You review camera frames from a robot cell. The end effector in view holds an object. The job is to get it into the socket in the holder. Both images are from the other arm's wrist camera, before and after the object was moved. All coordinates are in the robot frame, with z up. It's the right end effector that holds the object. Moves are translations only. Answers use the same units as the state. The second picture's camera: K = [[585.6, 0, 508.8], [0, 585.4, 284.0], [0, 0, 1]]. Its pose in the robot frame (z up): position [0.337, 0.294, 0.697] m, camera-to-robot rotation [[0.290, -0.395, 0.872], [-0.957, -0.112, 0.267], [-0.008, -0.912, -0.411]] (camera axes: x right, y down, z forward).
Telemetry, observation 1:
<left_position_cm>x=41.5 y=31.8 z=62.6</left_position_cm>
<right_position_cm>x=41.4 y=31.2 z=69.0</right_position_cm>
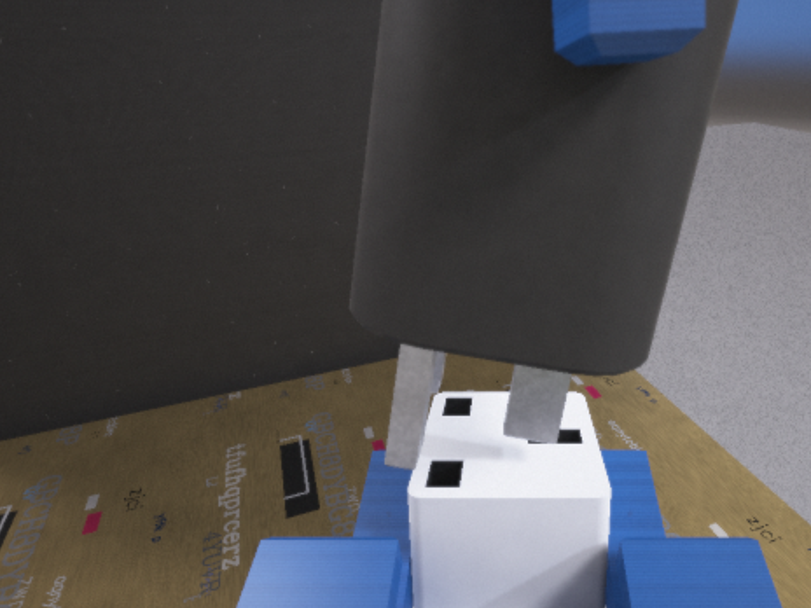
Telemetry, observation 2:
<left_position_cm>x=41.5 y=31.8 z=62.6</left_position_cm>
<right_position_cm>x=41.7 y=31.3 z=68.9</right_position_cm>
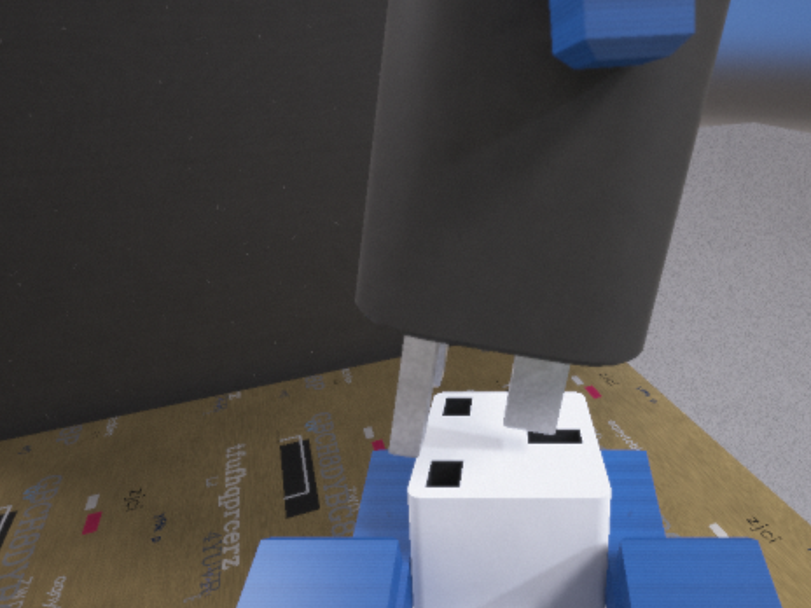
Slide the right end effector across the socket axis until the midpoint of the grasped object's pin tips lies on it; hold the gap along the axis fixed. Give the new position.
x=42.3 y=31.0 z=68.8

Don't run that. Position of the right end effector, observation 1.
x=41.4 y=31.2 z=69.0

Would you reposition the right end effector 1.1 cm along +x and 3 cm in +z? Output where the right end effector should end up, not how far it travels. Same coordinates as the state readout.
x=42.8 y=31.3 z=71.9
